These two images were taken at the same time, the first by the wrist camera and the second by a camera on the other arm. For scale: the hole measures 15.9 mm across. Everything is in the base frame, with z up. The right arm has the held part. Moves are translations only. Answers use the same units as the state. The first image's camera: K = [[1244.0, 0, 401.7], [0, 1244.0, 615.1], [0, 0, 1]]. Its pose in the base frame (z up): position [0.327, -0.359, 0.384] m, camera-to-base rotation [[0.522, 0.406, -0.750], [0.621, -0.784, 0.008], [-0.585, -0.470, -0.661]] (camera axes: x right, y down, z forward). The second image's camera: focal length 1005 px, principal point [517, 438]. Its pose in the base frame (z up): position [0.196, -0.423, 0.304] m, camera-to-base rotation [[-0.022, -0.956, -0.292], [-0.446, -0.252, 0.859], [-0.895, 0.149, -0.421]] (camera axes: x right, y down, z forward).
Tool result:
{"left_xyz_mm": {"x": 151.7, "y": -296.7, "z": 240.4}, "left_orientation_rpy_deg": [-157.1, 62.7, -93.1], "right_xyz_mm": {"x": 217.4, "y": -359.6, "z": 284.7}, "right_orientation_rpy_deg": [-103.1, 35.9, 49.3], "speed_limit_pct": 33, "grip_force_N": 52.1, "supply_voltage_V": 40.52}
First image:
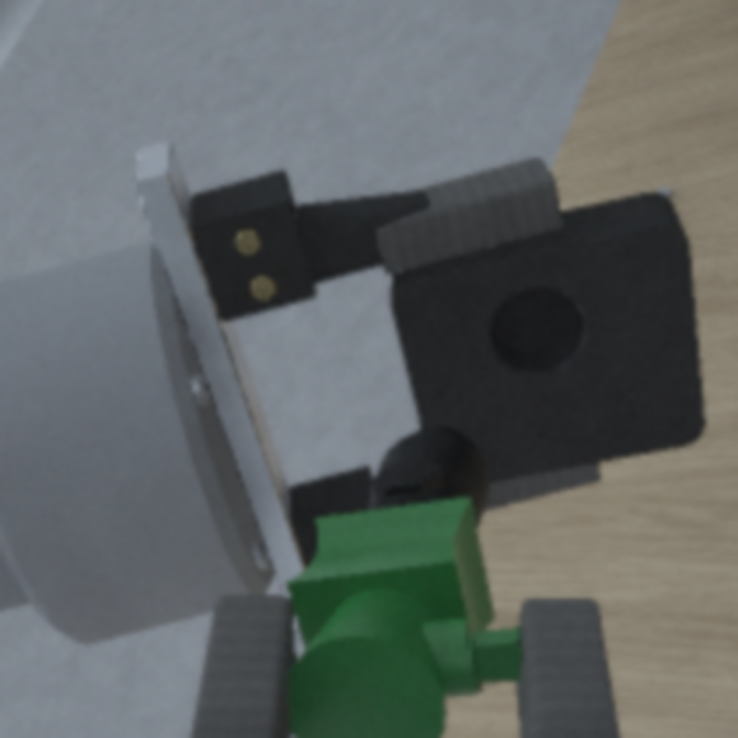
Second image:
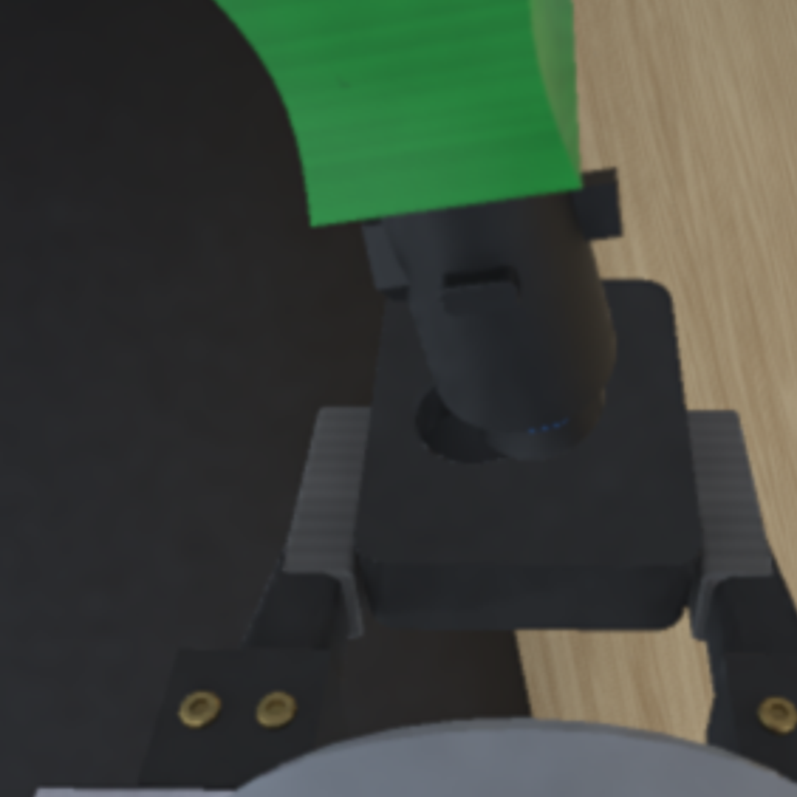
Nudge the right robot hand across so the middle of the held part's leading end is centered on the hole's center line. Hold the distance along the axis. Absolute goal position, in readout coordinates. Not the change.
{"x": 228.1, "y": -342.0, "z": 284.5}

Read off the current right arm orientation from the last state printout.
[-103.1, 35.9, 49.3]
